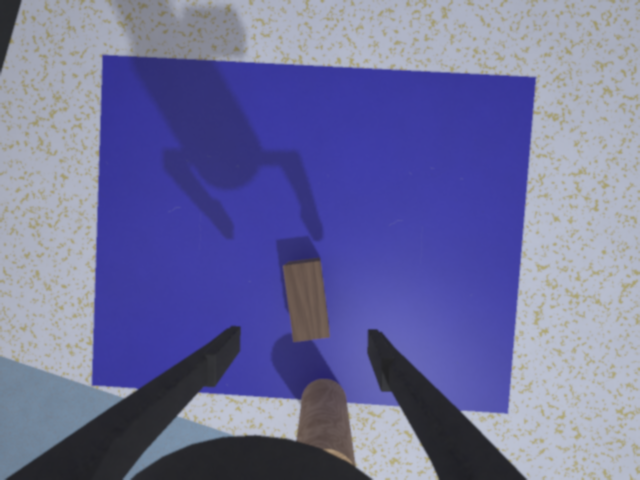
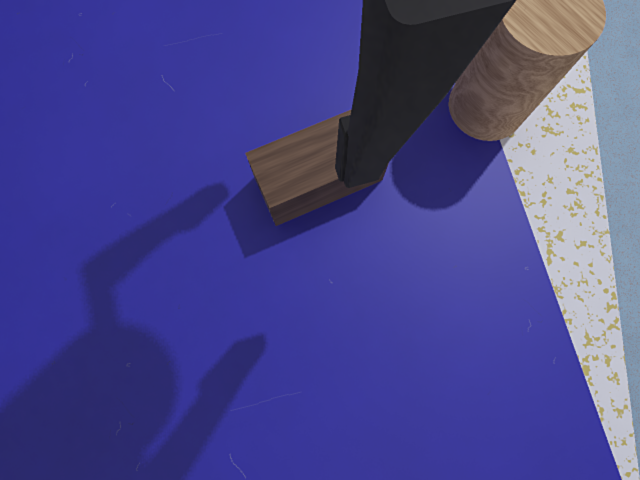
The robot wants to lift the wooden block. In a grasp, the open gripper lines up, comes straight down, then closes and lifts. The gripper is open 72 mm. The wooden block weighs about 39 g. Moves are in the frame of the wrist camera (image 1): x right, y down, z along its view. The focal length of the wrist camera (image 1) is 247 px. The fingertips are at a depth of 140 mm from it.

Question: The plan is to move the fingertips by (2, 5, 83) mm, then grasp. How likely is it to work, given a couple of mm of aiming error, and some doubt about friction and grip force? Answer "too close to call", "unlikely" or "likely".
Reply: likely

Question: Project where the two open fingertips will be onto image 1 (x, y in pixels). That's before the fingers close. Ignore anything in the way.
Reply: (272, 307) and (351, 309)

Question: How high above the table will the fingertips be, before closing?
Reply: 14 mm

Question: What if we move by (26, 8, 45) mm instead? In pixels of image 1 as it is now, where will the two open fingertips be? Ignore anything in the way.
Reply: (294, 325) and (391, 327)

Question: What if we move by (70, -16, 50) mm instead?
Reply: (352, 291) and (445, 293)
